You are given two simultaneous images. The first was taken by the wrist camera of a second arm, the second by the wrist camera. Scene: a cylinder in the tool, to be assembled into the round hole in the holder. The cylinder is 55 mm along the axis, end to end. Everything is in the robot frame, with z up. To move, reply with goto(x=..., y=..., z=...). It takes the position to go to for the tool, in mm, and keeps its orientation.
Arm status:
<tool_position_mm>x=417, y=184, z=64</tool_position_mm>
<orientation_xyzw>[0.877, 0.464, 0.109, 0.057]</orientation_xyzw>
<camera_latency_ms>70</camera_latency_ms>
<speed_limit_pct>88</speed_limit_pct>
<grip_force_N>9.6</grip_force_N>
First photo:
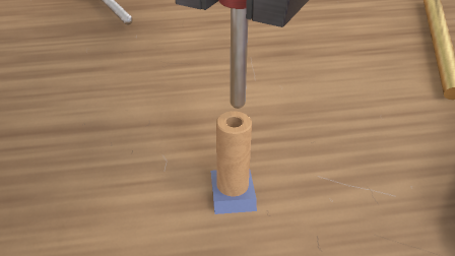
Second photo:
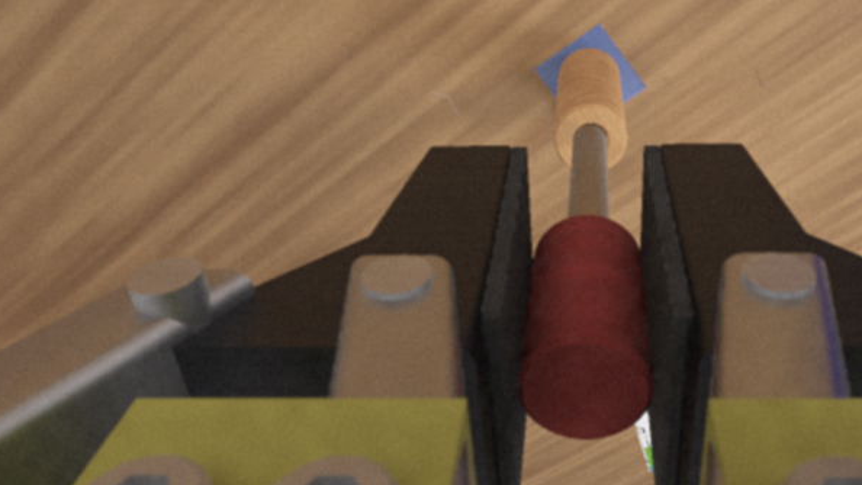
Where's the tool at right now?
x=417, y=184, z=64
